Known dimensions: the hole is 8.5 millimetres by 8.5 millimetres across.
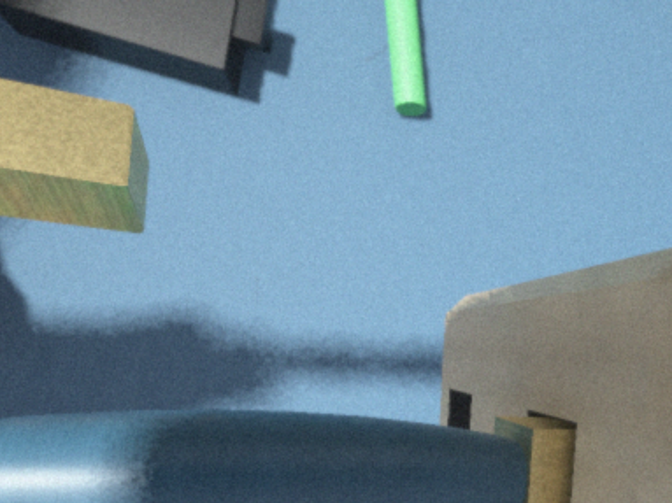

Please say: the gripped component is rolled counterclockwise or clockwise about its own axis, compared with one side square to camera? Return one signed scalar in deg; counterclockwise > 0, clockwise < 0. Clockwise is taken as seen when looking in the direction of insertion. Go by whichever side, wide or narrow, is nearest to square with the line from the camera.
32
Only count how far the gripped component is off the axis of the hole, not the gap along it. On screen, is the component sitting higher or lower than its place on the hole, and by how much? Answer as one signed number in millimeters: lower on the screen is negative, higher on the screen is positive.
+22.6 mm
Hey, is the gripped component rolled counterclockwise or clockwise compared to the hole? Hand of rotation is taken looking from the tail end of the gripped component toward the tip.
Counterclockwise
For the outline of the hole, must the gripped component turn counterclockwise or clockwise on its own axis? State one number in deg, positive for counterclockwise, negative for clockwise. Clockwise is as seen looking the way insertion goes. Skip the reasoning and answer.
-20
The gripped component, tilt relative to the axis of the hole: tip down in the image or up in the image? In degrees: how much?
0 degrees
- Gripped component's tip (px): (139, 173)
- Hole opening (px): (457, 430)
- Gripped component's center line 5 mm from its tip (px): (69, 161)
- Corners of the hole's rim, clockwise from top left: (449, 390), (471, 396), (466, 474), (446, 459)
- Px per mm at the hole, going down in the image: 8.6
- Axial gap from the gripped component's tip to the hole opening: 30.6 mm
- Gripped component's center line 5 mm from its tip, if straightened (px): (69, 161)
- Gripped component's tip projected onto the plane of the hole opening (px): (468, 227)
